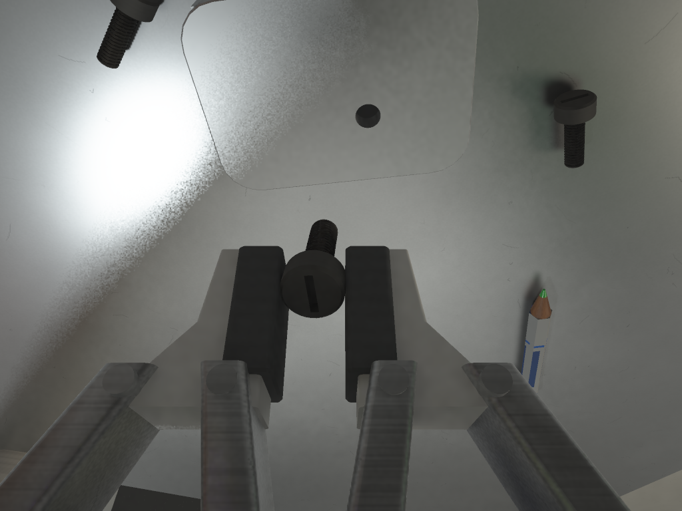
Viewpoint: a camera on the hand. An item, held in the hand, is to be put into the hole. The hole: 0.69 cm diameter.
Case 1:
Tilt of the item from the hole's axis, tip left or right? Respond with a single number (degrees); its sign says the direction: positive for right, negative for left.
3
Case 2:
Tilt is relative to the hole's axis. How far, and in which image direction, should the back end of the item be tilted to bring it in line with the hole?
3° to the right
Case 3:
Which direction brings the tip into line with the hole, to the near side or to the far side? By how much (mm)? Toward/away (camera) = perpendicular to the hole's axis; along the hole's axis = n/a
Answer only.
5.8 mm to the near side
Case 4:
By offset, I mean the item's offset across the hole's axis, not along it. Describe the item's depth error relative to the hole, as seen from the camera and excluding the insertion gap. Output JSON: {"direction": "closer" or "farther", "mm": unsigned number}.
{"direction": "farther", "mm": 5.8}
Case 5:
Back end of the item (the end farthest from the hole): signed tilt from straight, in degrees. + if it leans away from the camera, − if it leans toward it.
-11°
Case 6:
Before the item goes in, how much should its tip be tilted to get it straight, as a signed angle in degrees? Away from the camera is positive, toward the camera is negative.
-11°
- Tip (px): (324, 231)
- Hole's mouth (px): (368, 116)
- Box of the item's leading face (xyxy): [310, 219, 337, 242]
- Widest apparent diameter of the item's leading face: 27 px
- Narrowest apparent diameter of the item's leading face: 23 px
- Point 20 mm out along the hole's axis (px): (371, 153)
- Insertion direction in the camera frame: [0.00, -0.67, 0.74]
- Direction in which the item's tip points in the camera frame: [0.06, -0.52, 0.85]
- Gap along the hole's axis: 42.2 mm
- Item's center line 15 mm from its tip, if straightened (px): (322, 280)
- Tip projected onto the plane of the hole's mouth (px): (328, 136)
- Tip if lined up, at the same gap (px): (376, 207)
